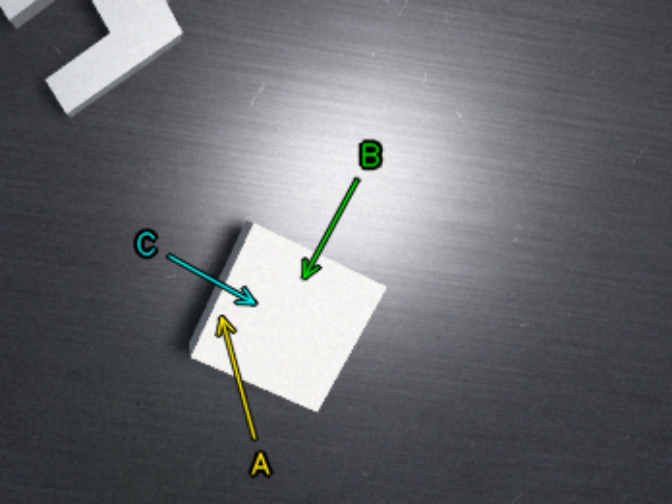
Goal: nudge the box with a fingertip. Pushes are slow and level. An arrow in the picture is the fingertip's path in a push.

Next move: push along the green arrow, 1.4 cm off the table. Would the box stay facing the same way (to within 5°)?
Yes
